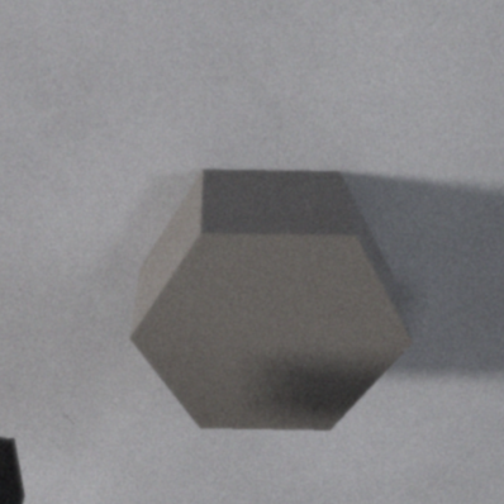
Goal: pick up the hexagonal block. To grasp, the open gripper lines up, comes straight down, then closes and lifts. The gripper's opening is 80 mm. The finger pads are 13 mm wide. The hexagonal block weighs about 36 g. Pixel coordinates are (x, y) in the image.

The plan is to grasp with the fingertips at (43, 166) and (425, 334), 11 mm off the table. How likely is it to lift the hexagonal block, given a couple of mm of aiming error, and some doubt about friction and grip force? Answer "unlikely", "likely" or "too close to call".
likely
